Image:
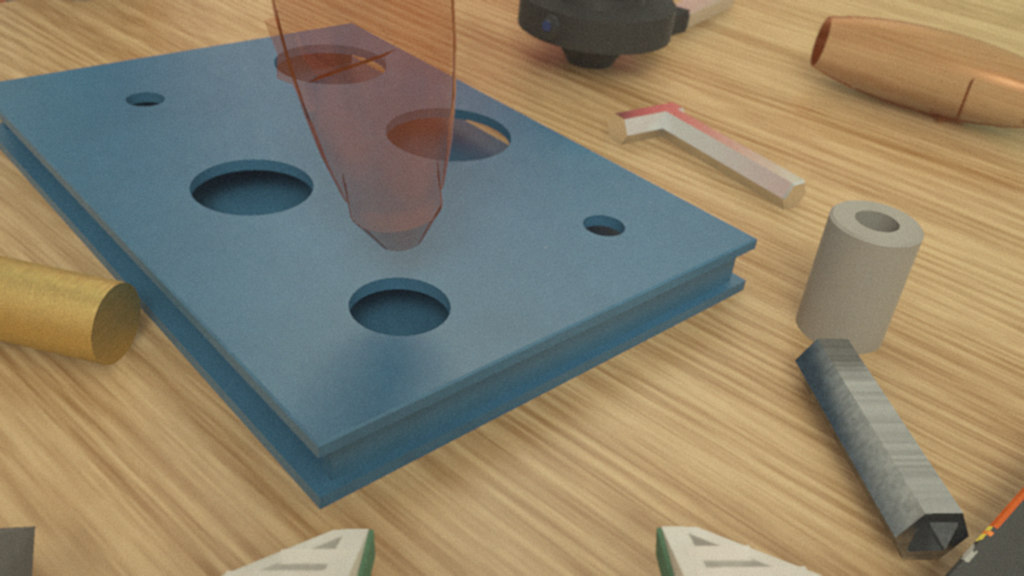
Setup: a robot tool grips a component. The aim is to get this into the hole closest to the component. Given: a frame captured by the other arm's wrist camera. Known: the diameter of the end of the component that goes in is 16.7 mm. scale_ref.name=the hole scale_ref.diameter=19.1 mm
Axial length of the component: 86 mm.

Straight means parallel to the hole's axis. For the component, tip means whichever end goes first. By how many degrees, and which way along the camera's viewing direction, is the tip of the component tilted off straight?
2° away from the camera
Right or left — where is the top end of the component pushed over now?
It is pushed over to the left.
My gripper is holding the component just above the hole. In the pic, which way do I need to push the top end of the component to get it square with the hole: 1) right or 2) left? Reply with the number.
1
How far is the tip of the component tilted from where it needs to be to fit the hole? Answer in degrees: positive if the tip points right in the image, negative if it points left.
+9°
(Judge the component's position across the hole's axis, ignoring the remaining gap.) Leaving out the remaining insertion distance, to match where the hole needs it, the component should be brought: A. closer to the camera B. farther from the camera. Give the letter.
A
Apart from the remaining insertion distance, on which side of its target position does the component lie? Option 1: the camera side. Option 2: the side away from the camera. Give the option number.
2
